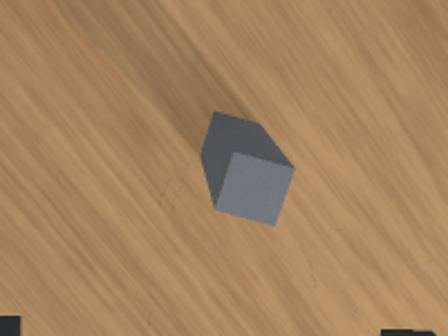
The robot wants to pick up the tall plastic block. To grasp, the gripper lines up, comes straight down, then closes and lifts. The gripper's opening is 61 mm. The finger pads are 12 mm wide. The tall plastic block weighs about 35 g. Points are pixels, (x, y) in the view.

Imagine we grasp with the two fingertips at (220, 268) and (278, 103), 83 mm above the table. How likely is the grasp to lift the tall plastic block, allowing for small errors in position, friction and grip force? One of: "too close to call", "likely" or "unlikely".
unlikely
